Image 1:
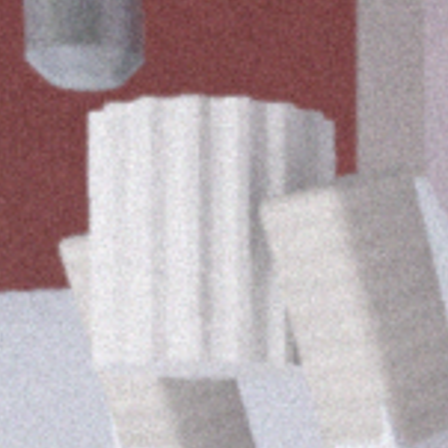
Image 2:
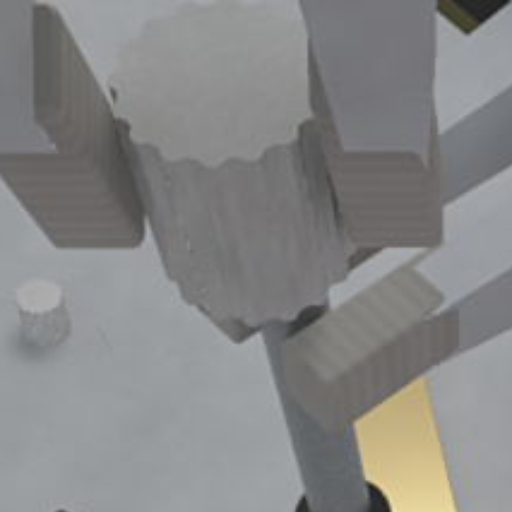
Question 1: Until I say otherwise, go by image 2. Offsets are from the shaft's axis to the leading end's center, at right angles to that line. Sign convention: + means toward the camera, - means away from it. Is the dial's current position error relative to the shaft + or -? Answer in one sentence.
The error is +.
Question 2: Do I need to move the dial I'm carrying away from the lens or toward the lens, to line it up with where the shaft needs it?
I need to move it away from the lens.
